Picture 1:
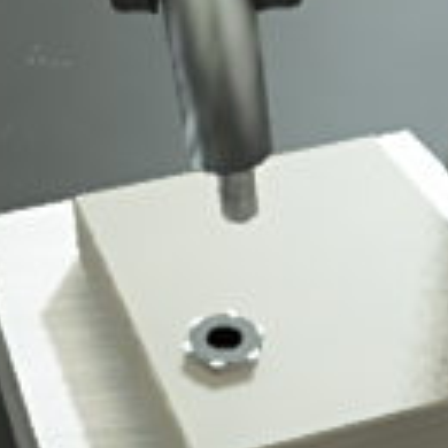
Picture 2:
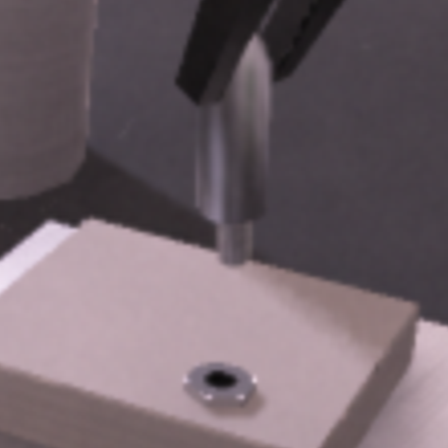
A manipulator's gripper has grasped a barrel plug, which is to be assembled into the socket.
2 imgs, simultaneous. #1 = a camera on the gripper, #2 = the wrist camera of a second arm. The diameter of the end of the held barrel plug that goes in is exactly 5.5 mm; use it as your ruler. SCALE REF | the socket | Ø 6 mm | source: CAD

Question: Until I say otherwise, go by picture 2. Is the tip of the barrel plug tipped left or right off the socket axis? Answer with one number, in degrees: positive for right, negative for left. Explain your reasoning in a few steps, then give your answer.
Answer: Tip at (233,261)
30 mm back along its center line: (233,104)
If it were straight, that would be at (249,97)
The difference has a component of 15.5 px left
At about 6.16 px/mm, that's 15.5 / 6.16 = 2.5 mm
Its tail end leans asin(2.5 / 30) = 5° that way, so its tip points right
Answer: 5
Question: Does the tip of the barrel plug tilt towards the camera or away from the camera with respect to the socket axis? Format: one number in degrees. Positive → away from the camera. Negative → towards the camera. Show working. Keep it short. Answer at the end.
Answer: If it were straight, the barrel plug would be seen about 63° from end-on
It's seen about 57° from end-on
Its tail end leans 63 - 57 = 6° towards the camera, so its tip points away from the camera
Answer: 6
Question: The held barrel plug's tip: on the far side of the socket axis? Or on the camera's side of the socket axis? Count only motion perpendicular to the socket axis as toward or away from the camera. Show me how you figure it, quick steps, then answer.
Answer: Picture 2: tip at (233,261), socket at (220,380)
Picture 1: tip at (241,216), socket at (224,338)
Let g be the gap along the axis, d the offset away from picture 2's camera, and s the offset to the right in picture 2
s ≈ 0.3 mm
In picture 2 it looks 20.3 mm out along the axis: 0.86 g + 0.51 d = 20.3
In picture 1 it looks 2.4 mm across the axis (right is positive): 0.77 d + 0.64 s = 2.4
Solving: g = 21.9 mm, d = 2.9 mm
Answer: far side
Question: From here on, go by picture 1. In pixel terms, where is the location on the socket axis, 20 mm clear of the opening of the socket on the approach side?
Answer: (224,234)
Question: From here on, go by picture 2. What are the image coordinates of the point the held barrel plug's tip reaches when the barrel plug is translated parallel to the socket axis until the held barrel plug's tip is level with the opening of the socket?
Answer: (223,372)
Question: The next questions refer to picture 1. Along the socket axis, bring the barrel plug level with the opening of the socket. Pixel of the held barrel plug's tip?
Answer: (239,331)
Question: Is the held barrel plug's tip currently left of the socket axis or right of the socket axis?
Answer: right
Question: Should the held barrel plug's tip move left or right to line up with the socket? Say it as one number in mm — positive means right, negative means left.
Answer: -2.4
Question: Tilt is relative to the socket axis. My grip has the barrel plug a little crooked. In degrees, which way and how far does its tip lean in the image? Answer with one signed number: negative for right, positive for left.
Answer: -8°
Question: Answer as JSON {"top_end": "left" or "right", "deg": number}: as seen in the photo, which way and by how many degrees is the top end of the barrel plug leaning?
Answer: {"top_end": "left", "deg": 8}
